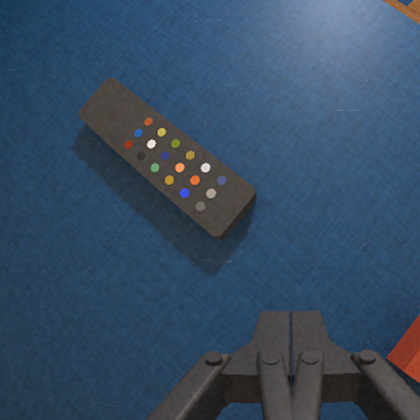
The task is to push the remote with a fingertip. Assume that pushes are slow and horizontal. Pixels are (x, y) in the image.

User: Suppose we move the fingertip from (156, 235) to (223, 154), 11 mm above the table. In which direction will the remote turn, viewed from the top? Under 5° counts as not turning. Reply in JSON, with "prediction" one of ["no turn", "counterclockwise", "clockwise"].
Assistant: {"prediction": "counterclockwise"}
